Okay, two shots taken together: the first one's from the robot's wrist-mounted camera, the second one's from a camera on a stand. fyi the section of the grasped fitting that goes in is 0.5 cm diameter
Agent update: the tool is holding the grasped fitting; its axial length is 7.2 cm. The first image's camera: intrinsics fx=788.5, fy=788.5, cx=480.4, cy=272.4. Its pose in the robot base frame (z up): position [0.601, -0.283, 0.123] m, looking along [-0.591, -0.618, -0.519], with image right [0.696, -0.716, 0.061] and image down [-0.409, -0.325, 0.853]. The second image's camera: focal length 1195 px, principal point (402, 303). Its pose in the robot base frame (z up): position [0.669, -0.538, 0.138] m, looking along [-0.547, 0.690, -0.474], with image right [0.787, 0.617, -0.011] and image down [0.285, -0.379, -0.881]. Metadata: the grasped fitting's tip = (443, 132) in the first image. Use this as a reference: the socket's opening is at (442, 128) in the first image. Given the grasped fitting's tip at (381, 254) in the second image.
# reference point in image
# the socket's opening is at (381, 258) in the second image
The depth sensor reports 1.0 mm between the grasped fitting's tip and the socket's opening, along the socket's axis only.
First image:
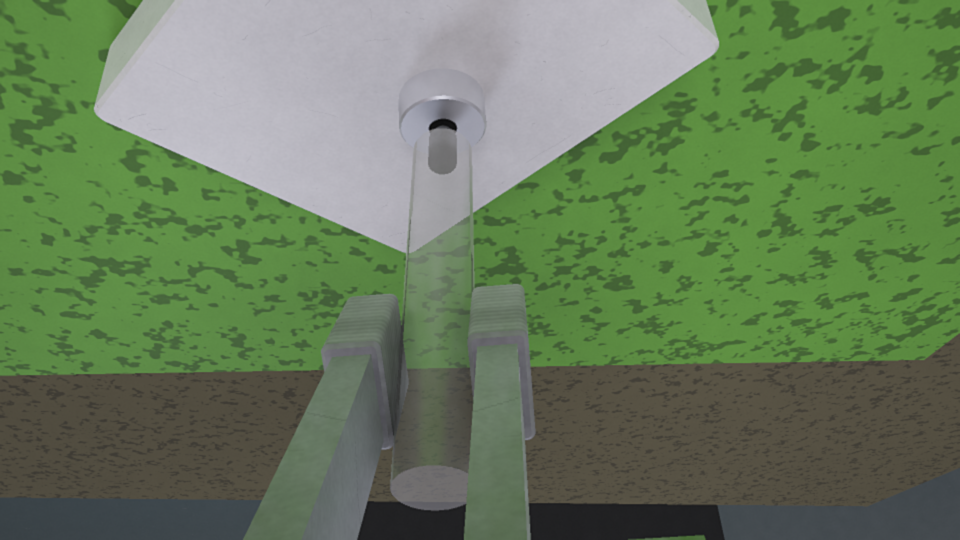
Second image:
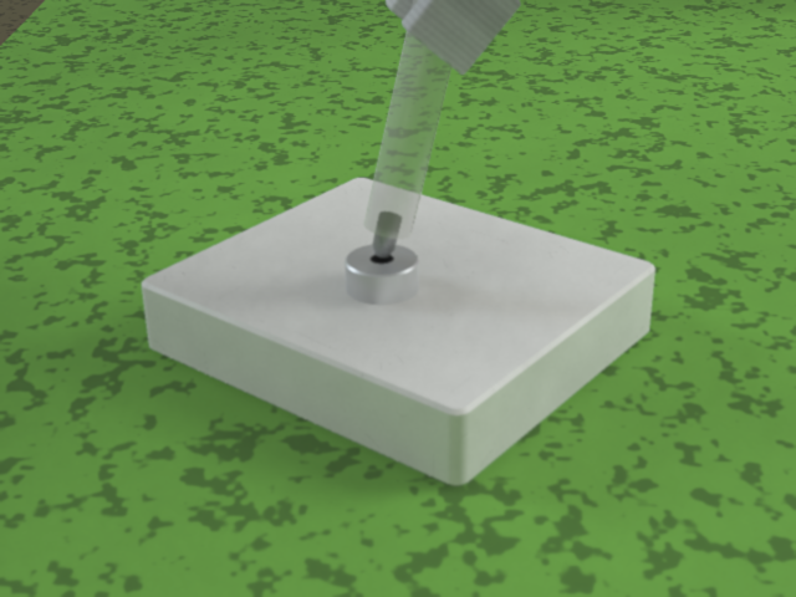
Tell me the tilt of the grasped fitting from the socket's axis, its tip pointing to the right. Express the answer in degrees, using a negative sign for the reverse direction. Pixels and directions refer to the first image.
2
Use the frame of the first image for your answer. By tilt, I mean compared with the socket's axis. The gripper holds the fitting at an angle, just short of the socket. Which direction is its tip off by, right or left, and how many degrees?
Right, 2 degrees
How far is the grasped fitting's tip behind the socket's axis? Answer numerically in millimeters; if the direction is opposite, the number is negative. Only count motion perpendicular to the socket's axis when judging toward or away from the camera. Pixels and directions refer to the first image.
0
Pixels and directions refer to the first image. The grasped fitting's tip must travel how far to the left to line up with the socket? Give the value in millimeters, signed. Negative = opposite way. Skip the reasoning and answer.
0
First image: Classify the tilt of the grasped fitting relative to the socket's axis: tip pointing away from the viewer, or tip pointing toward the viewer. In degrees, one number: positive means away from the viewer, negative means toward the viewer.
13
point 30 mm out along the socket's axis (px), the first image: (449, 267)
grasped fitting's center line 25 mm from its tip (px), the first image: (440, 223)
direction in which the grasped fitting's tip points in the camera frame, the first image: [-0.02, -0.71, 0.70]
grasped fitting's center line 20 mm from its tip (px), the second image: (401, 167)
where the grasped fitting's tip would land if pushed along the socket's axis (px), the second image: (381, 258)
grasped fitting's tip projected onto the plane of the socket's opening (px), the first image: (442, 128)
